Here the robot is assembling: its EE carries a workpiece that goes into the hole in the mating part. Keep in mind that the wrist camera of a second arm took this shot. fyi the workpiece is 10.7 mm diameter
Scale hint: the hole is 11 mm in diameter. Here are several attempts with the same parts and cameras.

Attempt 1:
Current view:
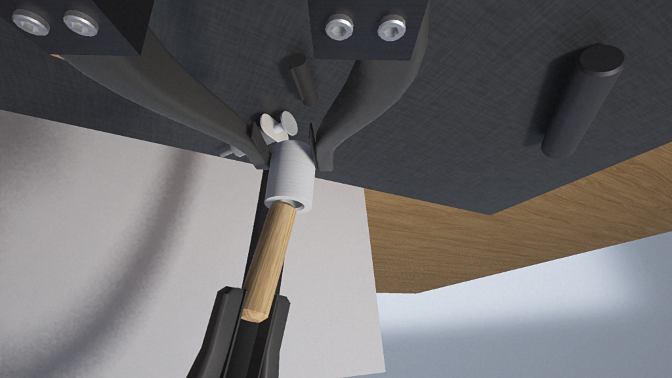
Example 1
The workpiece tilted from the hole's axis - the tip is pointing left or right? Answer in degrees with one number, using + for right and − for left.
9

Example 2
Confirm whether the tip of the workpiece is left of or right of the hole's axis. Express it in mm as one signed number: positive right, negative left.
-1.4

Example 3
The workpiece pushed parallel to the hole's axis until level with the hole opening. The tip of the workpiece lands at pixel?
(284, 204)

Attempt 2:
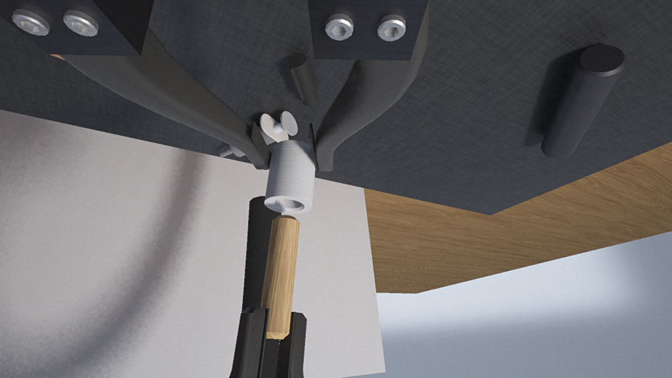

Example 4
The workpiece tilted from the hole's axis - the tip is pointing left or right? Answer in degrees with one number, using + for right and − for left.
0

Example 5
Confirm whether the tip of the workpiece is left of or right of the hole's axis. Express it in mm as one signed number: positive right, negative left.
0.0

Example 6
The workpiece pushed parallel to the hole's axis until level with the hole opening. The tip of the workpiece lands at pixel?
(288, 205)

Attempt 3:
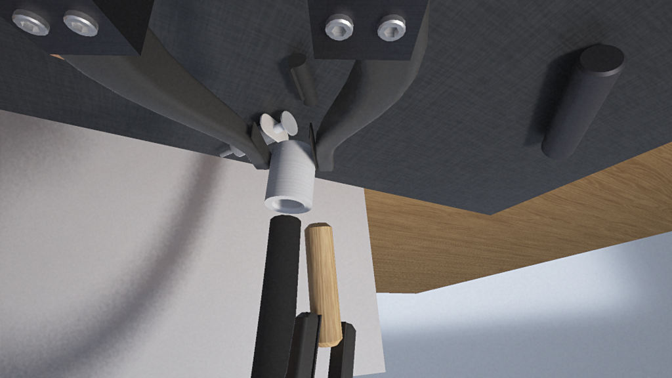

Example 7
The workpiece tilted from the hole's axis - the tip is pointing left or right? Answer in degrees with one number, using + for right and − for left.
-9

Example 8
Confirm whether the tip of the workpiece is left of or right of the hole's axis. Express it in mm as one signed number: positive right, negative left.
12.1

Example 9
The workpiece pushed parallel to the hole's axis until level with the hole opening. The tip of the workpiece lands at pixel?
(319, 205)

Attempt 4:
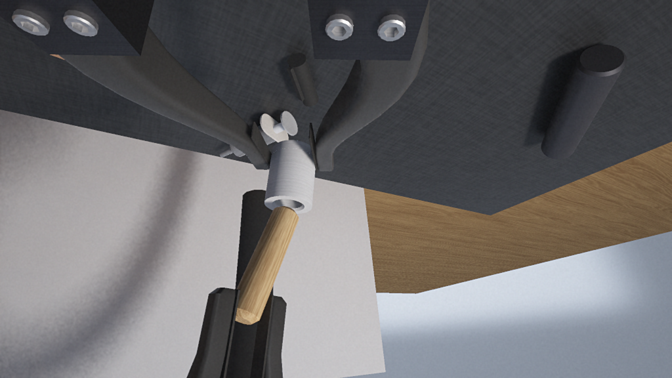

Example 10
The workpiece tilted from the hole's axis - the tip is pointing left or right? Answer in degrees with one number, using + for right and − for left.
14

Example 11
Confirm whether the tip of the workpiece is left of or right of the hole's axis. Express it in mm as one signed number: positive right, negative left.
0.0

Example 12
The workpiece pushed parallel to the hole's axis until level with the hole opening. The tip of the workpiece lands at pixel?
(288, 205)

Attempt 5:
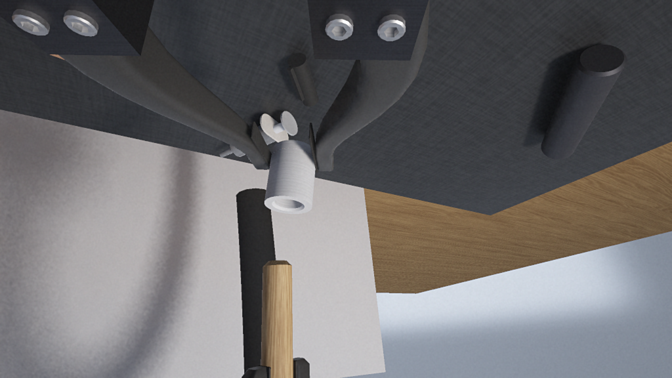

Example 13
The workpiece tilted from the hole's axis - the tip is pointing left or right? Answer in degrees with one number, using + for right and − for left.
-7

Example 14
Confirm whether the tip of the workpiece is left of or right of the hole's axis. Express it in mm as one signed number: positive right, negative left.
-1.5

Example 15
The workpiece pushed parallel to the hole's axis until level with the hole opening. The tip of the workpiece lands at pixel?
(284, 206)

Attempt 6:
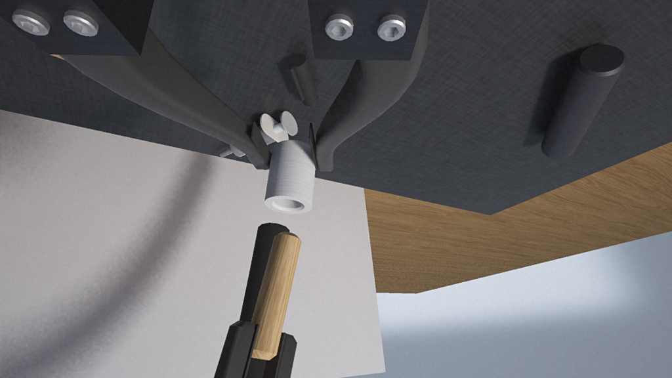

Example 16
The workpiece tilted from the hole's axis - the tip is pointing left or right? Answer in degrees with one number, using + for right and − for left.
7

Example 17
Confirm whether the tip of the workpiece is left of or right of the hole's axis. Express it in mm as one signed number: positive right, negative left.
1.7

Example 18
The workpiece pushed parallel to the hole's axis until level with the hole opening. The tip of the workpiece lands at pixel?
(292, 207)

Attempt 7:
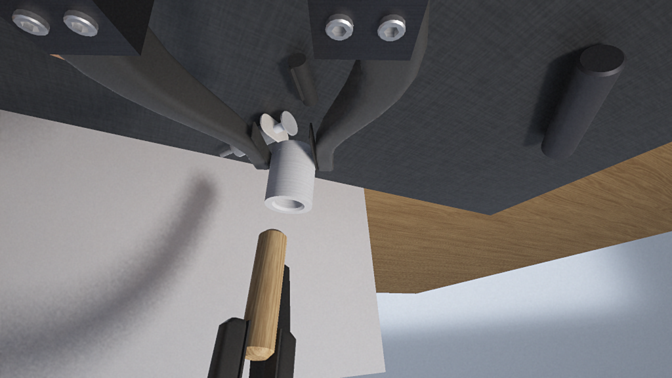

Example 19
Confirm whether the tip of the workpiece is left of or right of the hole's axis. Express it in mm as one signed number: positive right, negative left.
-4.3

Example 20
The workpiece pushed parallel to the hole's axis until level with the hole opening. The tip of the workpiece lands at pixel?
(277, 204)

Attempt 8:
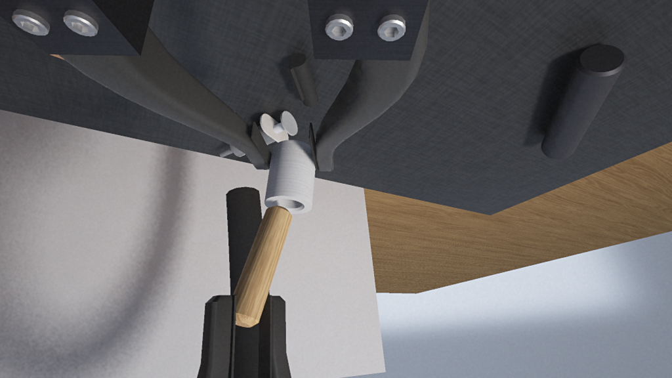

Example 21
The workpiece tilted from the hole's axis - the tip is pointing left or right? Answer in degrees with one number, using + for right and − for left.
11

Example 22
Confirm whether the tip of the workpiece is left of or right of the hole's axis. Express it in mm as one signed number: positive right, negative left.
-2.7

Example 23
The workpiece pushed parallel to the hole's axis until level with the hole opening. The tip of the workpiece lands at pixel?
(281, 204)
